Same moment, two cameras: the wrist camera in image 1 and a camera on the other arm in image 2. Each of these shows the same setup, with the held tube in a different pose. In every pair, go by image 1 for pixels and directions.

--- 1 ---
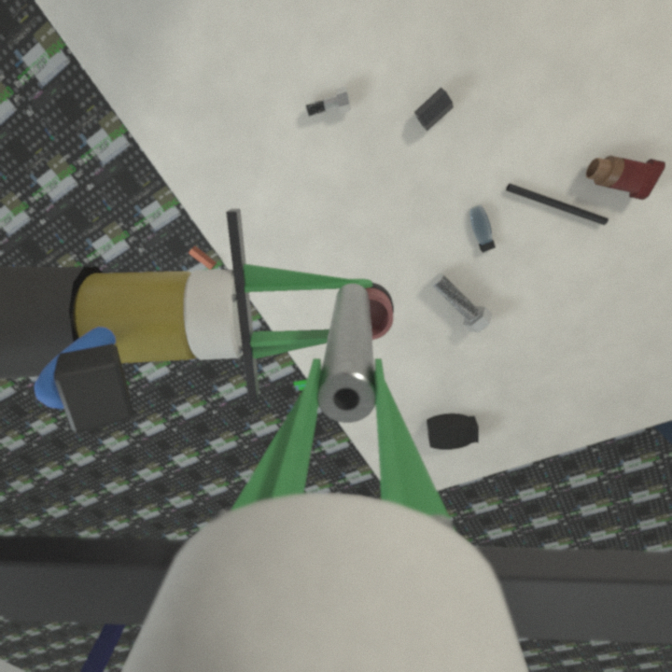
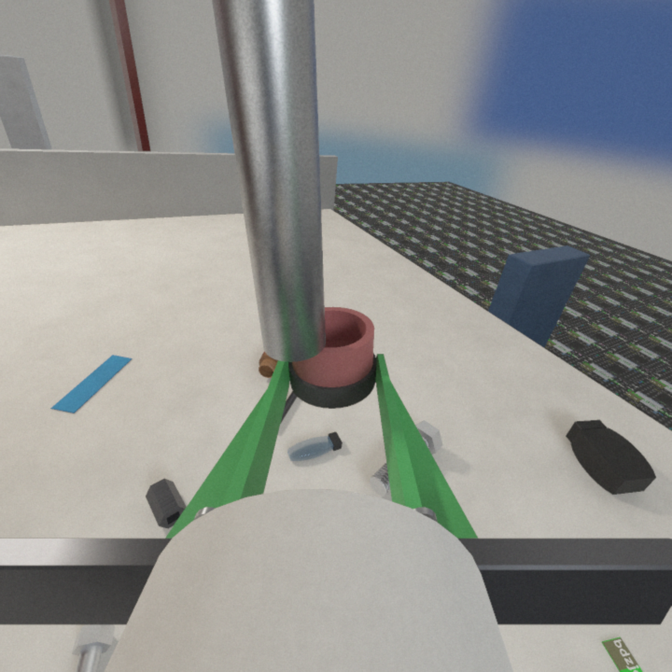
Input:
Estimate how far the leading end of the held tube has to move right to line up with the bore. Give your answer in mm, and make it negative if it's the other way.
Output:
+10
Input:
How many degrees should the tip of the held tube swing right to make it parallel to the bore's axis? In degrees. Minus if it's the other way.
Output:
0
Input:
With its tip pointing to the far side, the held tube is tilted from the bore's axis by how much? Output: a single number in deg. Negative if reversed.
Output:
0
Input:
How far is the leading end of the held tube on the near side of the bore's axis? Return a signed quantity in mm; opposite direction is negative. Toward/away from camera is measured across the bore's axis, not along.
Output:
+13
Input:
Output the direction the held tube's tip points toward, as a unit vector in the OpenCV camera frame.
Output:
[0.04, -0.40, 0.92]
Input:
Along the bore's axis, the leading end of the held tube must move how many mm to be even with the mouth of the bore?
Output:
1 mm

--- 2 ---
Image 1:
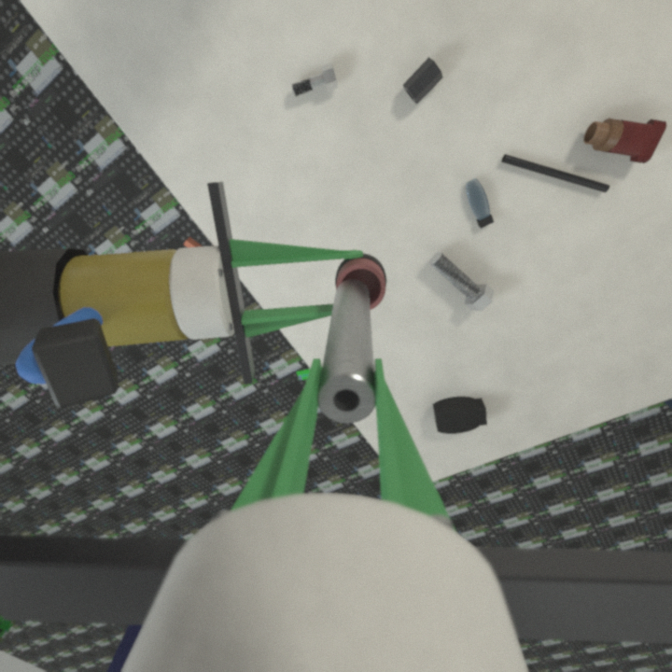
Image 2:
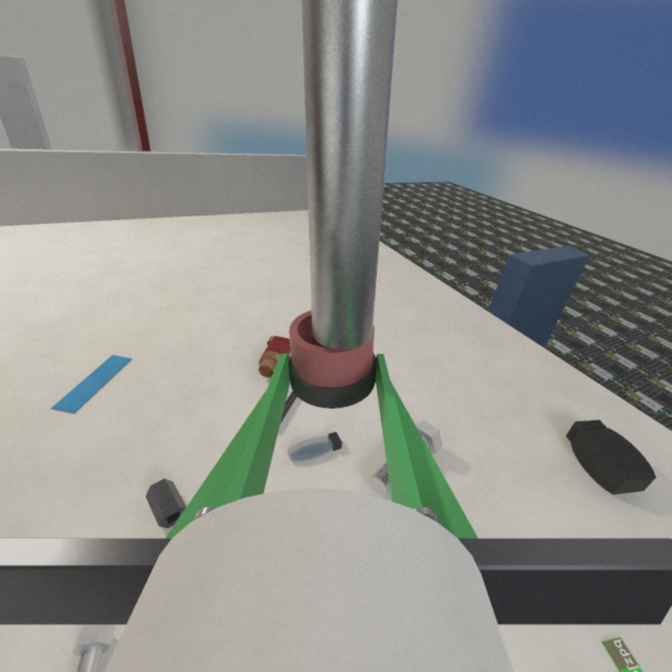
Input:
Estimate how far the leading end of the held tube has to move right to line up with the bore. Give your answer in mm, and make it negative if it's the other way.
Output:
+5
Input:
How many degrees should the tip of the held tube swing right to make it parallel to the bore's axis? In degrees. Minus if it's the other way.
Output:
0
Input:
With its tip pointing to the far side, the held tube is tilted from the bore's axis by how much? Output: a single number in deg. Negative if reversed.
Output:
-1
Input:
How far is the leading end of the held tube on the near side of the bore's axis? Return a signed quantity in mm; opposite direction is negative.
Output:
-4
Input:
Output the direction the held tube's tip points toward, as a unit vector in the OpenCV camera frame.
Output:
[0.04, -0.43, 0.90]
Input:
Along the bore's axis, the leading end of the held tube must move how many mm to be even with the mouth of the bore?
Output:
2 mm
